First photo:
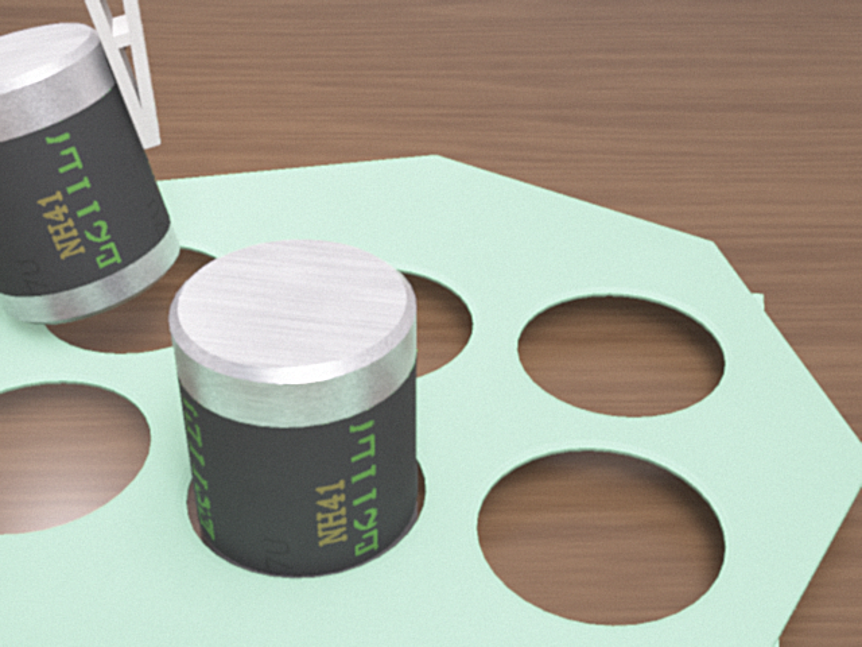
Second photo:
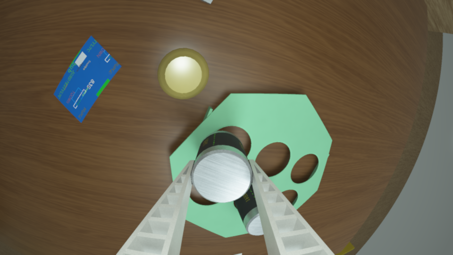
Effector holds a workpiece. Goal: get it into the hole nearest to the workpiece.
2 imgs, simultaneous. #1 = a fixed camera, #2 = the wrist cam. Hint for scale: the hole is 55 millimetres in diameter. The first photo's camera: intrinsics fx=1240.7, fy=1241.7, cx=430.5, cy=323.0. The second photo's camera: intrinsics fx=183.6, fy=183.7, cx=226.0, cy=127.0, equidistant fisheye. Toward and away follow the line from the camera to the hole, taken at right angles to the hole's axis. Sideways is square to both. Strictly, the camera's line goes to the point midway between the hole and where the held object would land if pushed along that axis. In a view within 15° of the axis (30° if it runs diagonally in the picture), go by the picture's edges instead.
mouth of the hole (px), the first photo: (140, 292)
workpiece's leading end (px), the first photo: (93, 278)
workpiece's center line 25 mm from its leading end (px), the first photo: (59, 197)
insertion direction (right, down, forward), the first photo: [0.00, 0.81, 0.58]
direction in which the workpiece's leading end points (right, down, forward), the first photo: [0.23, 0.84, 0.50]
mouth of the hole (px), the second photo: (229, 148)
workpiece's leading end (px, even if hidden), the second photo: (221, 151)
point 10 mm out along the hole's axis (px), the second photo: (232, 151)
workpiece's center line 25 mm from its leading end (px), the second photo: (221, 160)
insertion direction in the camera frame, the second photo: [-0.24, -0.34, 0.91]
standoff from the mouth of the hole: 0.0067 m
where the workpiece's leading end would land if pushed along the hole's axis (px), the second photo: (220, 149)
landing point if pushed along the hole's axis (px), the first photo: (97, 298)
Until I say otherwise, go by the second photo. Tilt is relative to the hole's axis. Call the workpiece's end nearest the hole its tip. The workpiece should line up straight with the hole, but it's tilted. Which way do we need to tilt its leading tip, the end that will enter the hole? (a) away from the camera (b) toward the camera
b
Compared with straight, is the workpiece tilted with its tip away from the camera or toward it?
It's tilted with its tip away from the camera.
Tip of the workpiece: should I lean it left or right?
Left.
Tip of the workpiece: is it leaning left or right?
Right.
